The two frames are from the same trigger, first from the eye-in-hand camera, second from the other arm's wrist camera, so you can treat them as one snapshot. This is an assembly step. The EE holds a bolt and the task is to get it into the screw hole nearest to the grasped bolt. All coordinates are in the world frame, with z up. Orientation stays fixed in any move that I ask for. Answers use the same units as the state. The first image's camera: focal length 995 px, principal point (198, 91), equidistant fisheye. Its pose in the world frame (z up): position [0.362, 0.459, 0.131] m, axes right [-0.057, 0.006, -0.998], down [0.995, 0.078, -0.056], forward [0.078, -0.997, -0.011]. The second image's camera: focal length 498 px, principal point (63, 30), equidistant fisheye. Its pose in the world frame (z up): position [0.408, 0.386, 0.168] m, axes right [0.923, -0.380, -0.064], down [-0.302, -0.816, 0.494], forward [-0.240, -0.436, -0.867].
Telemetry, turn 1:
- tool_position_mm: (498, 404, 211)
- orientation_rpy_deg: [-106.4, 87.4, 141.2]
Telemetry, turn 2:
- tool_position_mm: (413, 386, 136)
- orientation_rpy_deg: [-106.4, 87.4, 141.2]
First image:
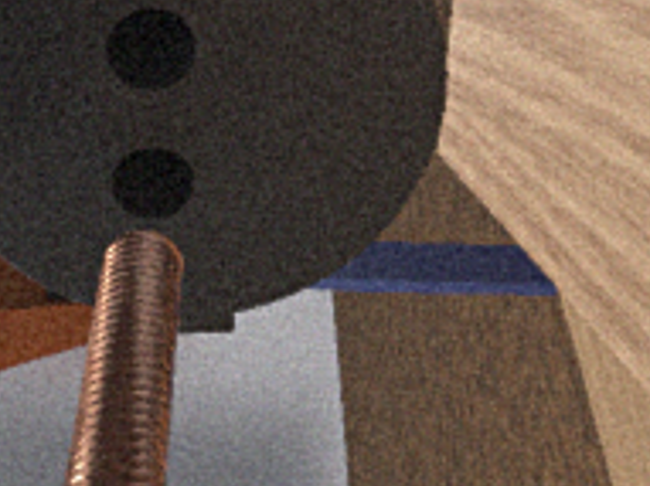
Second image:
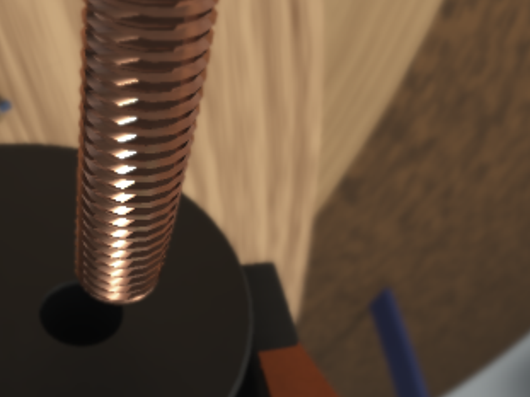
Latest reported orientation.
[-106.4, 87.4, 141.2]
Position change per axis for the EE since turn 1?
(-85, -18, -75)
